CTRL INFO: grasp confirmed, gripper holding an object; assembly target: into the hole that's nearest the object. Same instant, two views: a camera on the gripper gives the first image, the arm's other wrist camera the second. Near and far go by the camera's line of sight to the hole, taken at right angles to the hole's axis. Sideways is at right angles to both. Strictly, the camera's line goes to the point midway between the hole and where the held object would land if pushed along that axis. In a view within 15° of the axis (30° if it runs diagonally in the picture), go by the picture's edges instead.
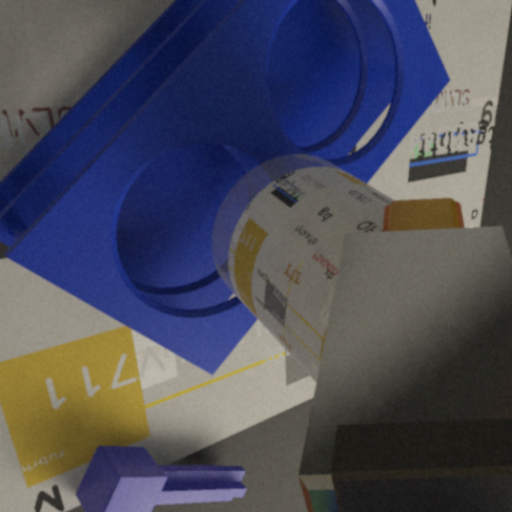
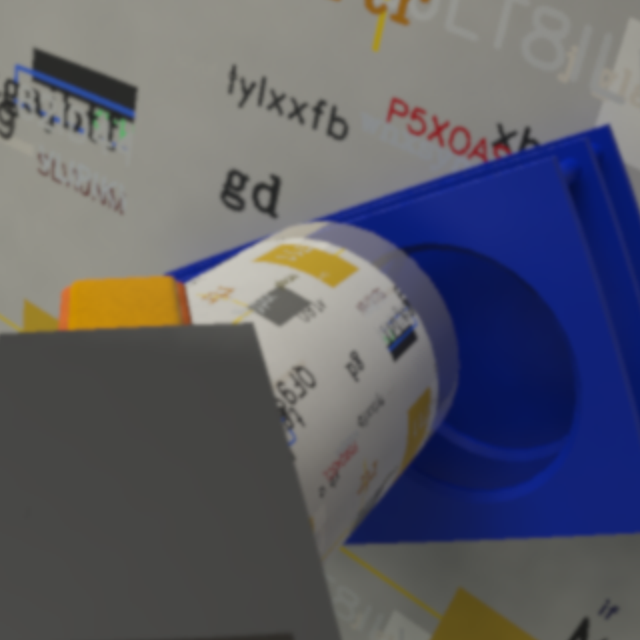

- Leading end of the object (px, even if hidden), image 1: (288, 231)
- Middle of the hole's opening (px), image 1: (210, 232)
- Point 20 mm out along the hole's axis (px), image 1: (240, 251)
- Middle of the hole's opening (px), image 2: (451, 379)
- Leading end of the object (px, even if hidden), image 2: (341, 343)
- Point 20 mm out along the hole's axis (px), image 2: (409, 416)
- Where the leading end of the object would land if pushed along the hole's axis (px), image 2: (366, 325)
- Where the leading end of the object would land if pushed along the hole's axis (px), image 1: (270, 222)

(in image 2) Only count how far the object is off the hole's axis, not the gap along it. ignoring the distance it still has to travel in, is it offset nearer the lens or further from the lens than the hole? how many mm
further from the lens, 10.0 mm

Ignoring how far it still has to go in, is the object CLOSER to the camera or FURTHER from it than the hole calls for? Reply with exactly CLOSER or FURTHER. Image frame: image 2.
FURTHER

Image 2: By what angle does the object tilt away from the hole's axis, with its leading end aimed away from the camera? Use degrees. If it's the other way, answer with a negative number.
6

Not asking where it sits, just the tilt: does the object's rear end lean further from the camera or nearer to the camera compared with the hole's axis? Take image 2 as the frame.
Nearer

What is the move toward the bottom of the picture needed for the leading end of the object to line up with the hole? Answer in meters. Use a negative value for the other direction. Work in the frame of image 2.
0.0215

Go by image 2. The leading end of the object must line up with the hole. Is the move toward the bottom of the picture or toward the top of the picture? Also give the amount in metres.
Down, 0.0215 m

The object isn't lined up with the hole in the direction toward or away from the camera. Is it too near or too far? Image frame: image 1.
Too far

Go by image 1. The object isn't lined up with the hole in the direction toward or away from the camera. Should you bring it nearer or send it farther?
Nearer

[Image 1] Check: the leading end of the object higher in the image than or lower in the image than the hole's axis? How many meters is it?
Higher, 0.0137 m
